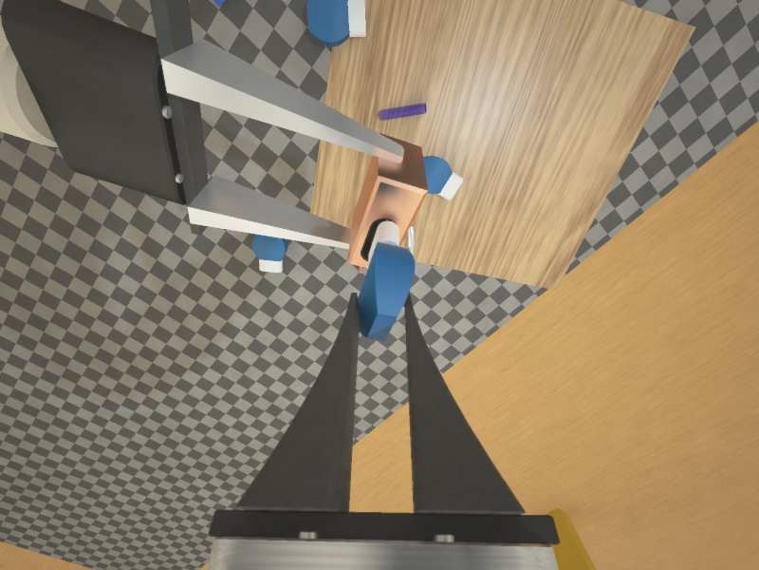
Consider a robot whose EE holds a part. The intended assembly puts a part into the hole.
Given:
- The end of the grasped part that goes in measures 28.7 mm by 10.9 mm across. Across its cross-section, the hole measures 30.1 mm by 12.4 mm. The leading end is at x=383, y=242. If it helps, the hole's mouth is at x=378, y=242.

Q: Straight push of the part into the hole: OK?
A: No. Turn the part 3° clockwise, as seen from its tail end. Move the part 2.5 mm to the left and 2.4 mm away from the viewer. Then slide it straight in.
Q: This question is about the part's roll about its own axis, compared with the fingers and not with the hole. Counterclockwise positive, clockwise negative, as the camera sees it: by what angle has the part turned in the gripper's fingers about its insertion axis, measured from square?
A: -19°
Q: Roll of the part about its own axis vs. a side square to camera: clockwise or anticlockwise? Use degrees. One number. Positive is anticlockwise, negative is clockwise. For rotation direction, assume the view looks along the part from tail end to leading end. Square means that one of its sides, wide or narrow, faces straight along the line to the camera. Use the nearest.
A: -15
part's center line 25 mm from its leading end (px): x=382, y=277
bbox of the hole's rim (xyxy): [362, 219, 395, 261]
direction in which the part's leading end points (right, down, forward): [0.03, -0.75, 0.66]
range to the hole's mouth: 16.8 cm
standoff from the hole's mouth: 2.7 mm
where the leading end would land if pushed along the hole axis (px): x=383, y=238
